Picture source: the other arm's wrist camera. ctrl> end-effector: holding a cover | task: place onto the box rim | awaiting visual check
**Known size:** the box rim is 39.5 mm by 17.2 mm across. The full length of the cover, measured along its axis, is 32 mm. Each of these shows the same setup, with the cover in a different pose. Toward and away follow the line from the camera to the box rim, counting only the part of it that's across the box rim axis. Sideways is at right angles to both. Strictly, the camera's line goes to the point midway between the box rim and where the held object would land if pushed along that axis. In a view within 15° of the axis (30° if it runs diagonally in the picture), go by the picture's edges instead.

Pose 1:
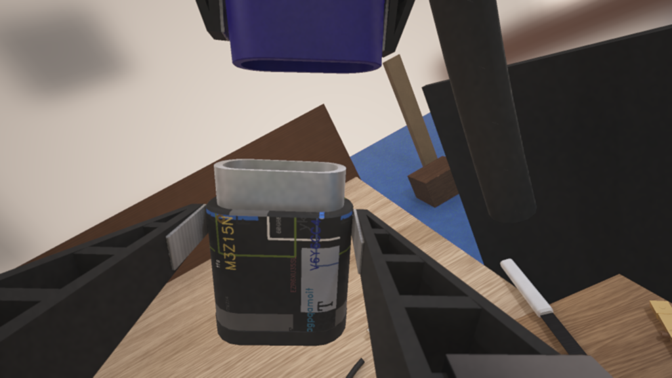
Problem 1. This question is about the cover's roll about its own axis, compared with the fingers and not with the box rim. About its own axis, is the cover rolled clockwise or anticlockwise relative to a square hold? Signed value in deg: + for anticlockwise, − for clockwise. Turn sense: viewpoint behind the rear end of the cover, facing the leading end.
0
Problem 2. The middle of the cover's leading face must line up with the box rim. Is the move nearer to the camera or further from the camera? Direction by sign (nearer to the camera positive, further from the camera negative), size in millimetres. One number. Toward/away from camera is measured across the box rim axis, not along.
+8.9
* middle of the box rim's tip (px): [282, 165]
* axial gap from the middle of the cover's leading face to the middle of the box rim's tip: 29.8 mm

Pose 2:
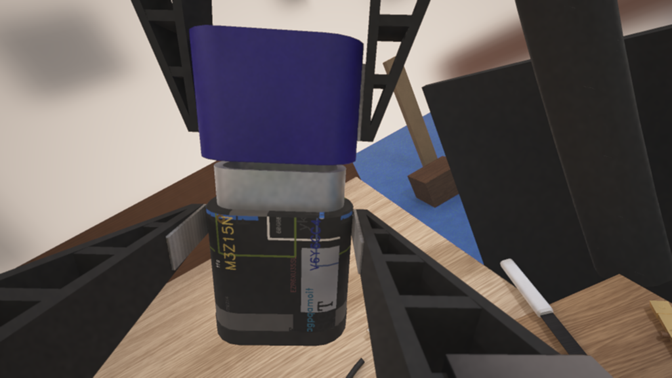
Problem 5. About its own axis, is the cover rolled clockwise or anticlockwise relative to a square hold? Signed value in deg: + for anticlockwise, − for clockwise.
+7
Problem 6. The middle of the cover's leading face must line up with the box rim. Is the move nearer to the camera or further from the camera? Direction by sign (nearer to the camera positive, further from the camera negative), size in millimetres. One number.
+0.7
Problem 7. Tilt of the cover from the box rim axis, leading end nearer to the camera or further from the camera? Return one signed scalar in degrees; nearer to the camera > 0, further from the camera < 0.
0
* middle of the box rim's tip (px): [282, 165]
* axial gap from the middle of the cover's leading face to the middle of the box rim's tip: 2.6 mm

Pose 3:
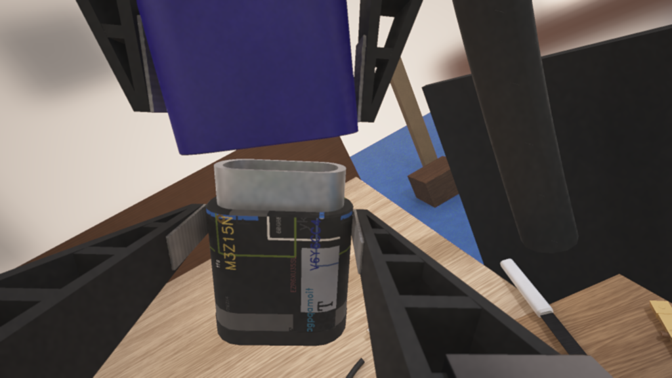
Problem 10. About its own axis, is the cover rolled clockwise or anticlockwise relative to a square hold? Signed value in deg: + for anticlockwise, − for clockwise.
0
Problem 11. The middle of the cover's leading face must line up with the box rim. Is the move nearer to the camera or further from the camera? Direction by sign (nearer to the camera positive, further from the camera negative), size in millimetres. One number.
-8.5
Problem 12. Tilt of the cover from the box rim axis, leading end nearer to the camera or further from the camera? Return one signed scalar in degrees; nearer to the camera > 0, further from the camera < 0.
+2
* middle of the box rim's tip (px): [282, 165]
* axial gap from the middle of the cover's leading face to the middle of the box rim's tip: 8.0 mm

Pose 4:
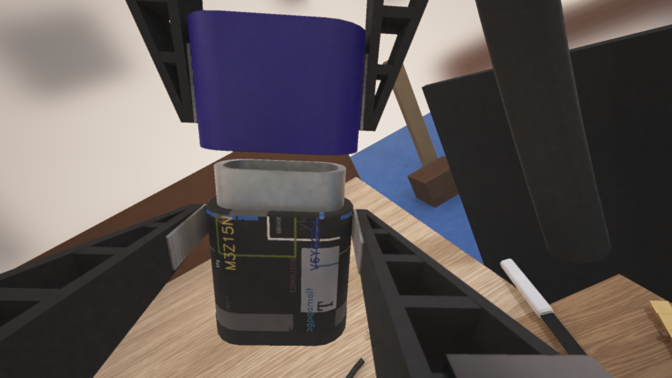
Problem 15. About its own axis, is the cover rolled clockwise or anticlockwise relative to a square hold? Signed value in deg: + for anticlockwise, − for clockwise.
0
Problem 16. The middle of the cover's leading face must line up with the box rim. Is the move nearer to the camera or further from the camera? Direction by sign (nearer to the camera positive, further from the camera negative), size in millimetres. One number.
0.0
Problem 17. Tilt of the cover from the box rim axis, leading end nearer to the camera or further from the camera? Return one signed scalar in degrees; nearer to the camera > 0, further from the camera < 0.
0
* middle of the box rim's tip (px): [282, 165]
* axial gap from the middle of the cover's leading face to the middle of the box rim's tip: 5.4 mm

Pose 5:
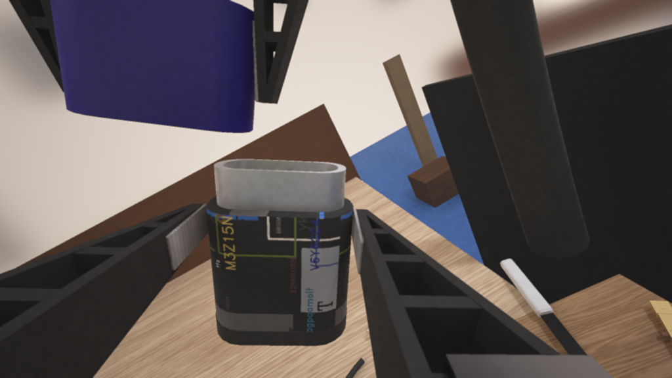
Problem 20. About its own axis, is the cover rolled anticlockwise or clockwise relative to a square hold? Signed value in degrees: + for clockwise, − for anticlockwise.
-13
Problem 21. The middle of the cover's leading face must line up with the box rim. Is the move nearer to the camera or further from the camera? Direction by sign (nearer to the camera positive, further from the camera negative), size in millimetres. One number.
+12.8
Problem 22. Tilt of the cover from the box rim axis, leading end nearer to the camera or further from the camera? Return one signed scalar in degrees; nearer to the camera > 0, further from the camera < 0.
-5
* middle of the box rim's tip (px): [282, 165]
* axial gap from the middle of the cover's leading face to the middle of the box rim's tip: 11.9 mm

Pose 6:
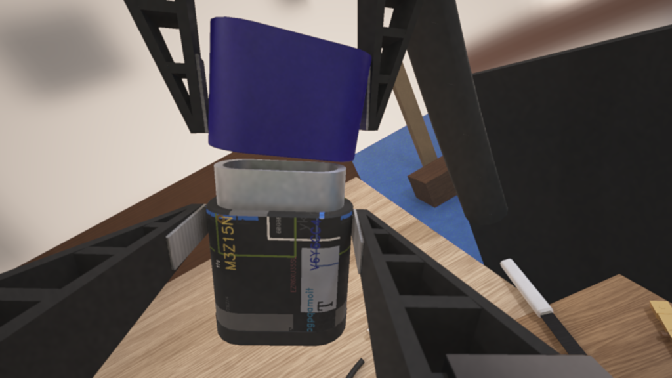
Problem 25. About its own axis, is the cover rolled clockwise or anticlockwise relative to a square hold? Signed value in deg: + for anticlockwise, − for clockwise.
0
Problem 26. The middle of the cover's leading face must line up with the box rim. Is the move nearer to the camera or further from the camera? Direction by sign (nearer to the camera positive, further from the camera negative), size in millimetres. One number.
+5.4
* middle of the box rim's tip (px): [282, 165]
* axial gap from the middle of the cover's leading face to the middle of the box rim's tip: 3.7 mm

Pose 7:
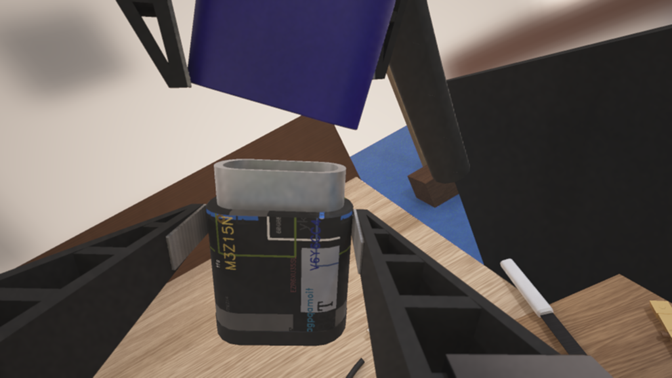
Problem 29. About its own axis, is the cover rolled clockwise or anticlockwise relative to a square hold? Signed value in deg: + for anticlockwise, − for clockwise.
-27
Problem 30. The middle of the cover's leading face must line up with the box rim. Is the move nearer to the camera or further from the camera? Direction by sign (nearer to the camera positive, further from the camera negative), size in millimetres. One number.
-4.2
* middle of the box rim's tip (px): [282, 165]
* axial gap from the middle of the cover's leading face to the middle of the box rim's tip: 17.0 mm

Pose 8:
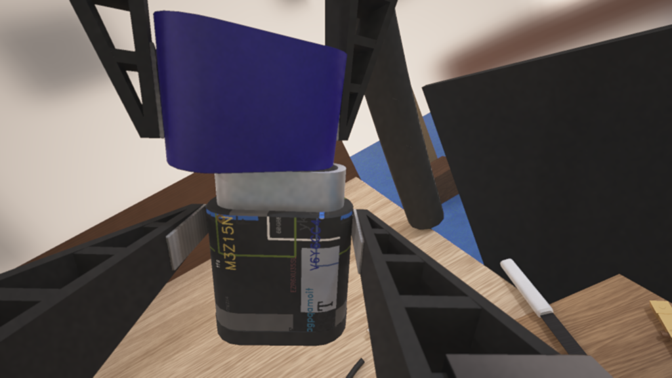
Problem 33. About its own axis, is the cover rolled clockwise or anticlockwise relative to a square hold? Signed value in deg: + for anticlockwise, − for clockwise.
0
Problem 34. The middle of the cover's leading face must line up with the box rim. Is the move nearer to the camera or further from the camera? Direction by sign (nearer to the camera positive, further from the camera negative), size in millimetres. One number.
-1.9
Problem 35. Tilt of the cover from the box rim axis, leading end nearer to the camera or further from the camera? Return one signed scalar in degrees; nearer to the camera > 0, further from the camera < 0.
-4
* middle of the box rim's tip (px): [282, 165]
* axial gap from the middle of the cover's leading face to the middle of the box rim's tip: 1.7 mm
